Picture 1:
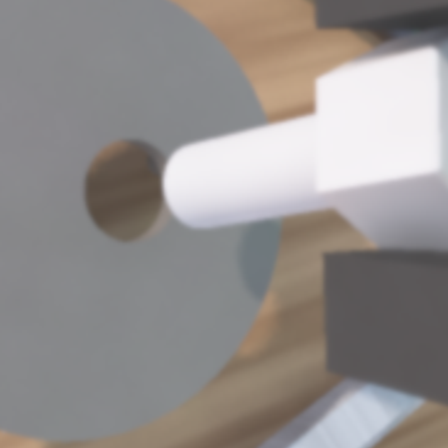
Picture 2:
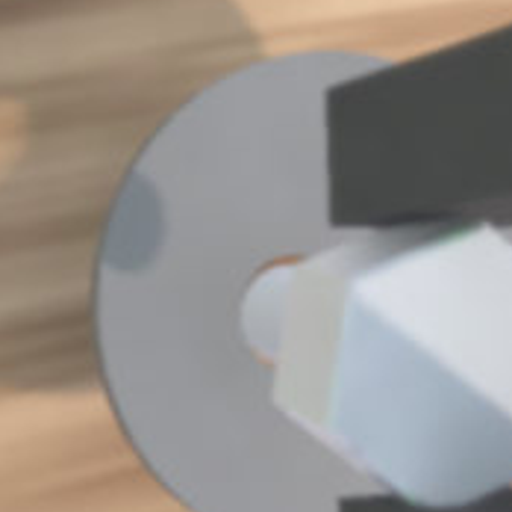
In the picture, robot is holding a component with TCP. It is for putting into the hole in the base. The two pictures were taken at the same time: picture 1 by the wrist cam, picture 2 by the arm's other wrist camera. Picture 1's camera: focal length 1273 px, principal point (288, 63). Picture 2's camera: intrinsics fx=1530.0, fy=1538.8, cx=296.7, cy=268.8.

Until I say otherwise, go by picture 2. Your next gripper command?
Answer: Swing the component's tail end 4° toward the top of the picture and 7° further from the camera, pivoting on its tip. Shift the component 5 mm further from the camera. Then slide it straight in.
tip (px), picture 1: (198, 186)
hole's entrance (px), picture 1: (131, 190)
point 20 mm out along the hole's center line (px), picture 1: (201, 184)
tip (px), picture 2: (287, 314)
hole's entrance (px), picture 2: (294, 312)
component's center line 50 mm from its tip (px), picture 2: (440, 364)
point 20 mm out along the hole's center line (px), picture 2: (362, 315)
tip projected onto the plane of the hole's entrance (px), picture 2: (256, 312)
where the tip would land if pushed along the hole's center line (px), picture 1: (163, 189)
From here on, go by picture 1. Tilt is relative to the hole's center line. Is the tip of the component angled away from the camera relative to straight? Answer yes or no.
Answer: no
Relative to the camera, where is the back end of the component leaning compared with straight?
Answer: Away from the camera
